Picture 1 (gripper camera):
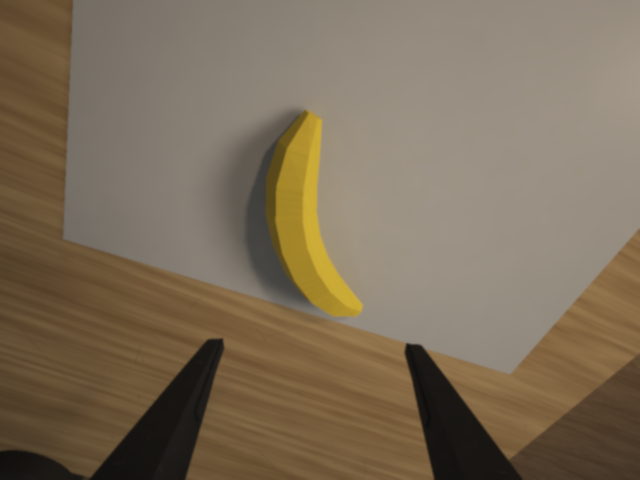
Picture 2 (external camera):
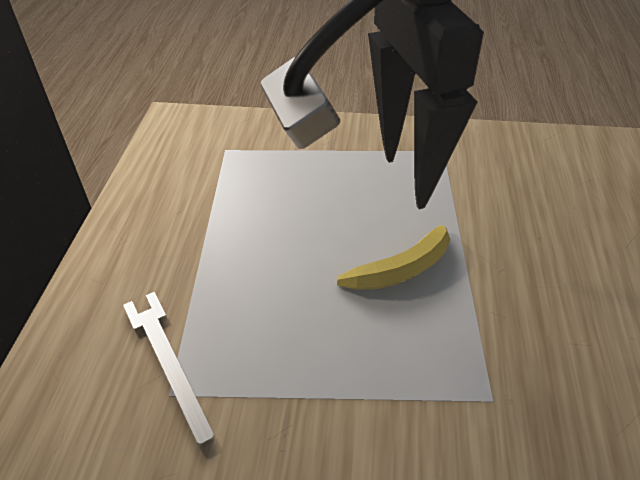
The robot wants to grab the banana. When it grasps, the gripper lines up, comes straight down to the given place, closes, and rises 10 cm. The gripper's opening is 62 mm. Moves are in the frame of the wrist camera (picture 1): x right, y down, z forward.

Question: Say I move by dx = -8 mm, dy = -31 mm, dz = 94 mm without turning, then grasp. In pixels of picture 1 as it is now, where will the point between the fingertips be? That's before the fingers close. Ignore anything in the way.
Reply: (303, 248)

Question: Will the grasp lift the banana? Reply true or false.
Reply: true

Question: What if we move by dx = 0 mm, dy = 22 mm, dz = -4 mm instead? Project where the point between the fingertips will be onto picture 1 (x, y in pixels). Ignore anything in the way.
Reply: (314, 416)

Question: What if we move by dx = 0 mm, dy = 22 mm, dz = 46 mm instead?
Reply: (316, 361)
